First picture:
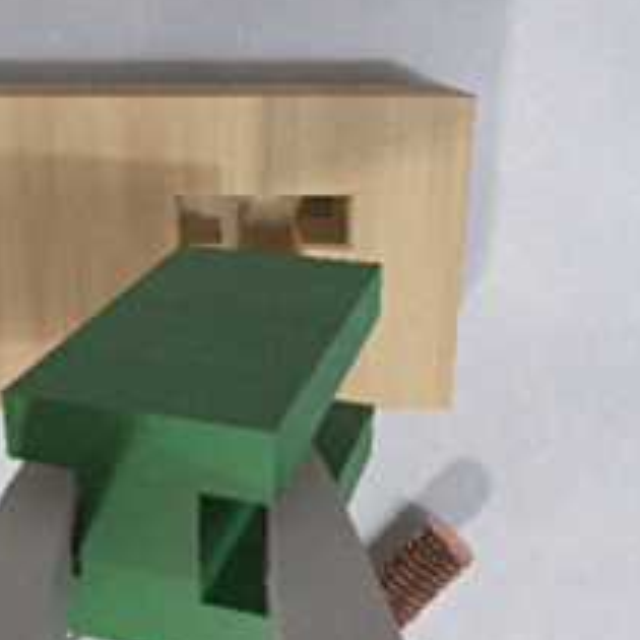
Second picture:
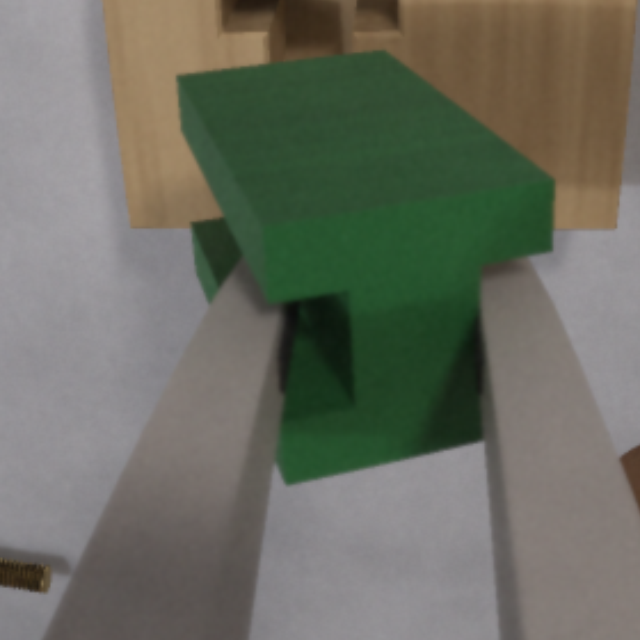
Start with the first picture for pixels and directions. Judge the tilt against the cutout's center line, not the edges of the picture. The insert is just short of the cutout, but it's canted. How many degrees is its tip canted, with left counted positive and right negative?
-20.2°
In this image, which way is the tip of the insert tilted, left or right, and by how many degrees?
Right, 20.2 degrees
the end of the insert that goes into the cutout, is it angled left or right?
right
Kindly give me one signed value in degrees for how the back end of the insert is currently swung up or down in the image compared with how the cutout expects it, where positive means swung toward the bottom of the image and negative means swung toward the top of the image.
+5.5°
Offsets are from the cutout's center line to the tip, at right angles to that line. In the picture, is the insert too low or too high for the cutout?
It's too low in the picture.
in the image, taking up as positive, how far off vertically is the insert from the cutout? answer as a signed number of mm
-1.2 mm
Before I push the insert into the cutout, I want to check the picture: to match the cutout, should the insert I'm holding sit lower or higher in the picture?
higher
